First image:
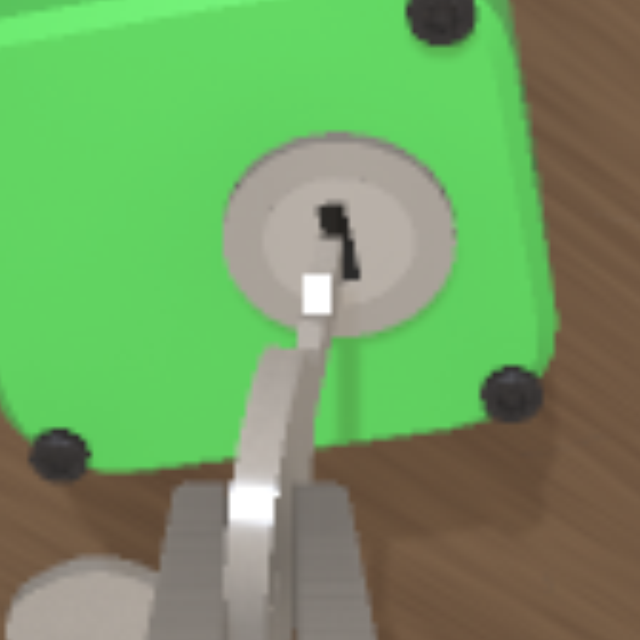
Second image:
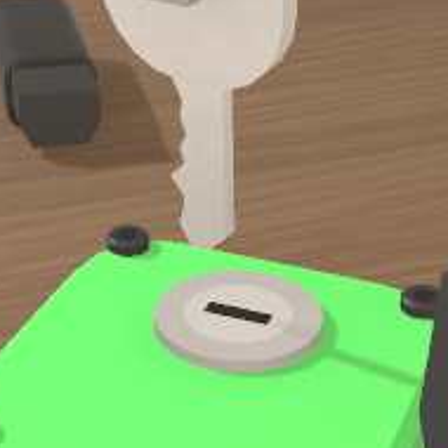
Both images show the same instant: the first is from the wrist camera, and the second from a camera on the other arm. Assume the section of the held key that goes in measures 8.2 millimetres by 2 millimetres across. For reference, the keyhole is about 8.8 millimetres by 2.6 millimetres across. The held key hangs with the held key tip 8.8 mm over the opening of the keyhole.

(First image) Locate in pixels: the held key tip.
(332, 248)

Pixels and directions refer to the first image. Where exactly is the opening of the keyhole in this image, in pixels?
(338, 242)

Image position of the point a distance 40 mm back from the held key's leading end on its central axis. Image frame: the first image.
(263, 561)

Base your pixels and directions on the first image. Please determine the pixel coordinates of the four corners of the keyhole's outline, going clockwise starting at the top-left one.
(315, 205), (343, 201), (361, 278), (334, 283)

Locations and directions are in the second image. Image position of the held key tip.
(203, 244)

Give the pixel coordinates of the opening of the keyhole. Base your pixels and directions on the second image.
(238, 313)

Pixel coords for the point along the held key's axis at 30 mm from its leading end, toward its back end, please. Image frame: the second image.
(196, 29)

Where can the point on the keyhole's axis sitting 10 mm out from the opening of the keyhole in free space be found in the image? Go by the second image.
(240, 246)

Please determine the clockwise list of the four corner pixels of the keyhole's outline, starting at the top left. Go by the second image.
(210, 301), (273, 315), (267, 325), (203, 311)

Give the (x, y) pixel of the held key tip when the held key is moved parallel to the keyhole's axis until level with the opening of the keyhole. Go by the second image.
(202, 302)

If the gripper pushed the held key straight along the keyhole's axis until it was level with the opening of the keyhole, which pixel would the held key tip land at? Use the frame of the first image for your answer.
(334, 195)

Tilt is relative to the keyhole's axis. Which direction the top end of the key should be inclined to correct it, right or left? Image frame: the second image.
It should be inclined to the right.

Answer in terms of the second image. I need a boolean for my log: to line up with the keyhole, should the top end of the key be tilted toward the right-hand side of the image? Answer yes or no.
yes

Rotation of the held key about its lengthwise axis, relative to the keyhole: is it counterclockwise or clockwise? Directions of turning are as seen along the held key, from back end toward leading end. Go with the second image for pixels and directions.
Clockwise

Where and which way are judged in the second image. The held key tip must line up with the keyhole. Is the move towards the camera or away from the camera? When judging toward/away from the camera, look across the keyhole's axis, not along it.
Towards

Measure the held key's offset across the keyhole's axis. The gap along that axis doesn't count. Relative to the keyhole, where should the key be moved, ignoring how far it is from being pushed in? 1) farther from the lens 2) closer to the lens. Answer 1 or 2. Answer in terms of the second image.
2

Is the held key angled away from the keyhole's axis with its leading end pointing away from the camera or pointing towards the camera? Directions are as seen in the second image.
Away

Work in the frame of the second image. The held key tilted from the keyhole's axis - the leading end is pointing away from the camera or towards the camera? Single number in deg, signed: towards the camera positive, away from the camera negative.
-5
